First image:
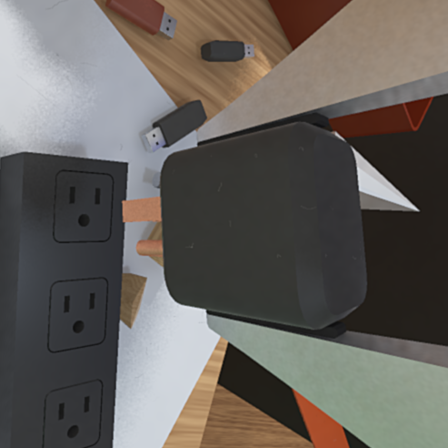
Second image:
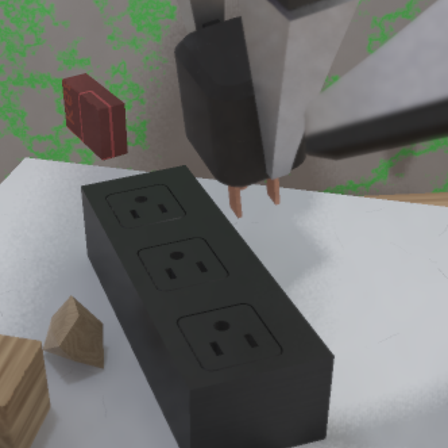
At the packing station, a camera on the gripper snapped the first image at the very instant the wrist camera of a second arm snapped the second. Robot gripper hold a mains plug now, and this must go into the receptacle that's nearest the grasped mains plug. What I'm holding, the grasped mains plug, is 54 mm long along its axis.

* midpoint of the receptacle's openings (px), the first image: (84, 207)
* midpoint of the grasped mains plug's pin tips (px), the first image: (139, 228)
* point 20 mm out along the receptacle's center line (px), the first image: (107, 210)
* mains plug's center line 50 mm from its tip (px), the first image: (318, 222)
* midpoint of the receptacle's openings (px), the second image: (228, 335)
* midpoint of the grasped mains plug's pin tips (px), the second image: (248, 196)
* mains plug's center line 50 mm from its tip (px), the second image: (237, 61)
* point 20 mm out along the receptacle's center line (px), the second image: (228, 289)
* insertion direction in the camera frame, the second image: [0.10, 0.82, 0.57]
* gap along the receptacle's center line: 0.0523 m
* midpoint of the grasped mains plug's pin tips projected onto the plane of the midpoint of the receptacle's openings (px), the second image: (244, 325)
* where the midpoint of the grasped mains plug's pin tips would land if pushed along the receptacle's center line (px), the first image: (68, 214)
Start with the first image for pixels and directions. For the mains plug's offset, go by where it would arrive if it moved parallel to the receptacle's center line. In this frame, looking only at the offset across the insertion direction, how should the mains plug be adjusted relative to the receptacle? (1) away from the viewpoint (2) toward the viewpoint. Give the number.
1
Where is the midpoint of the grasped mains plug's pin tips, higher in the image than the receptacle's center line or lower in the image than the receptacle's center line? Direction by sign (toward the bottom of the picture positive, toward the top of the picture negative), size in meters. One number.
0.0045
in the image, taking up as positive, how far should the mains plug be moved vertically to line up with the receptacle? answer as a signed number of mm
+4.5 mm
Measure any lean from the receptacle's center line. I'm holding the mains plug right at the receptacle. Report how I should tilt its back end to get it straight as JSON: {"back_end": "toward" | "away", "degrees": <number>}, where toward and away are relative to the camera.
{"back_end": "toward", "degrees": 8}
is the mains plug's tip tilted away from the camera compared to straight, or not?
no
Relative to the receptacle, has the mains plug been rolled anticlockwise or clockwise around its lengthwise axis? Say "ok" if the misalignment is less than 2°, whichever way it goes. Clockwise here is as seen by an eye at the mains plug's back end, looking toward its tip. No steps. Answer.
ok
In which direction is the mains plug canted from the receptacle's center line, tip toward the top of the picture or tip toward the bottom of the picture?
down
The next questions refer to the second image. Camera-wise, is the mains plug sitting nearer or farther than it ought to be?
farther
